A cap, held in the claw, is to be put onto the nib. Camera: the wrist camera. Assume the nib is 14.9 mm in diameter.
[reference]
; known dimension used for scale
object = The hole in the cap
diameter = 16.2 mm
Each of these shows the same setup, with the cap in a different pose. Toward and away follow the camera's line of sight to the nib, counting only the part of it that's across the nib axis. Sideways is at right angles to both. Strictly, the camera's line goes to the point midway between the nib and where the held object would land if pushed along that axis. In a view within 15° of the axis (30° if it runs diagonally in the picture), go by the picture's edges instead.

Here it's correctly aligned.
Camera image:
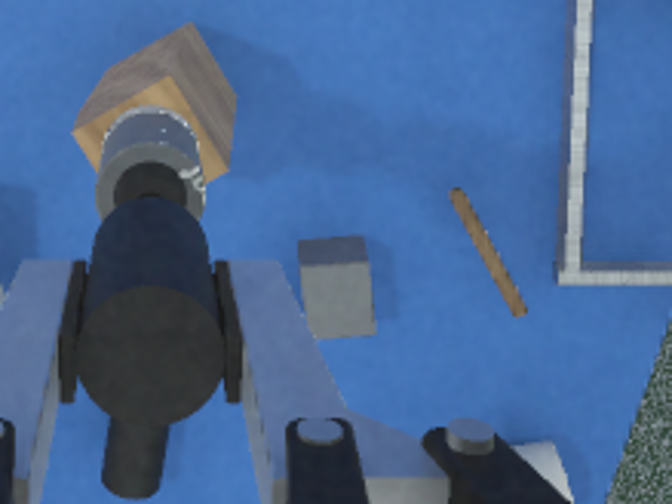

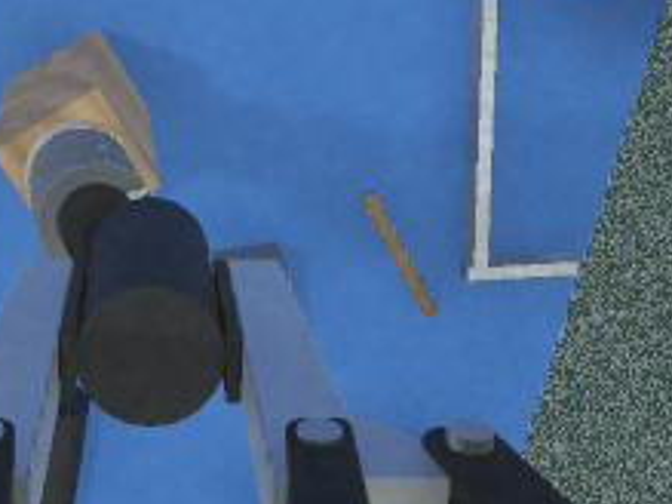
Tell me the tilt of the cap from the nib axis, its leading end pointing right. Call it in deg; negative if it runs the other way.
+9

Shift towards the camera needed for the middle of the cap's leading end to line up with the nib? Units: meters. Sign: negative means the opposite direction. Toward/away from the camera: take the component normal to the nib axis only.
+0.003

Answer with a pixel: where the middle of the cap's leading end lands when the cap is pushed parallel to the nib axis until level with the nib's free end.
(148, 248)

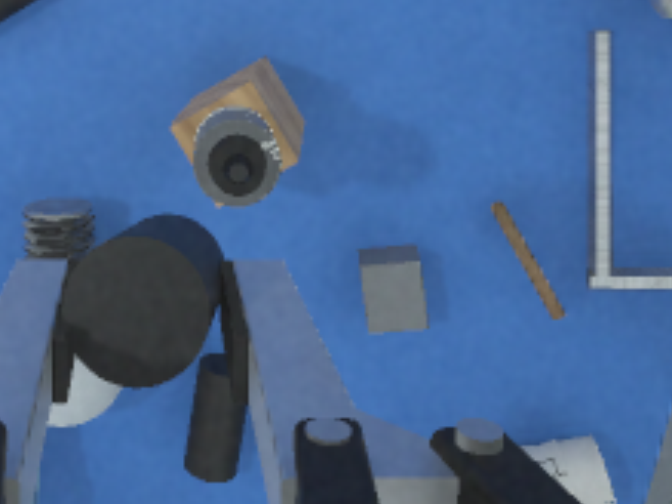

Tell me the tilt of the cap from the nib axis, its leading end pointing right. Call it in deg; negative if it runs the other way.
+4

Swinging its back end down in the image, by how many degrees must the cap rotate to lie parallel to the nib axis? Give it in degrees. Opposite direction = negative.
+7

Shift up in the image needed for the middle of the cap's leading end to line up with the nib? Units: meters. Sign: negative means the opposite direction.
+0.006

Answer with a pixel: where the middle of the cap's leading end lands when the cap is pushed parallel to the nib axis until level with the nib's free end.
(181, 197)

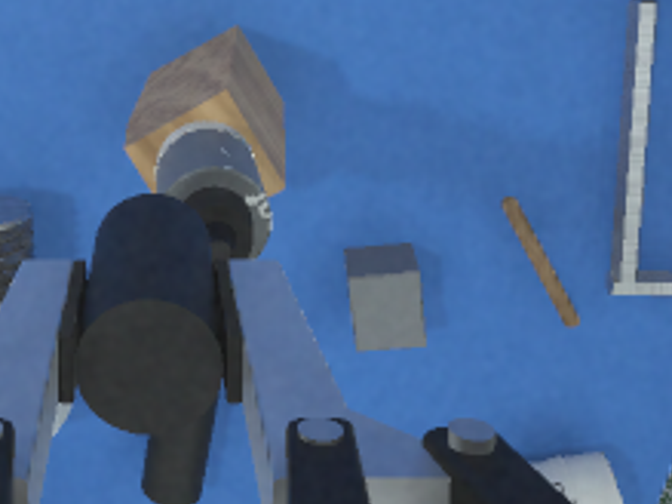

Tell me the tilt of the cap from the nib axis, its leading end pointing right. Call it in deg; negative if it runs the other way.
+1

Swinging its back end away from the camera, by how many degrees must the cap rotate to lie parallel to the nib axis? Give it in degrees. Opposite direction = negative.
-2

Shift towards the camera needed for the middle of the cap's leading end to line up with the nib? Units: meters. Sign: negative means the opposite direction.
-0.005

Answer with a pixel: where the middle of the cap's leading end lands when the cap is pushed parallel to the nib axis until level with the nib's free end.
(152, 229)

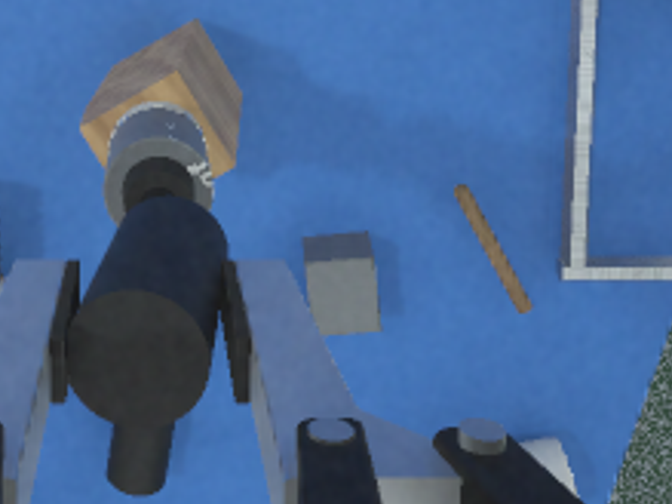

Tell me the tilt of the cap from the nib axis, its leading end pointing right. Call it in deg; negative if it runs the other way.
+8

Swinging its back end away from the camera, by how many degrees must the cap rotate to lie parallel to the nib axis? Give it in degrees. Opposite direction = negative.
-1

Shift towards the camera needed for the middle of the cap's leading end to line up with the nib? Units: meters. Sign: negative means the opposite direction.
+0.001

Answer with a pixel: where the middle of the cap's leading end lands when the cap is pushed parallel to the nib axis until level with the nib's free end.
(168, 218)
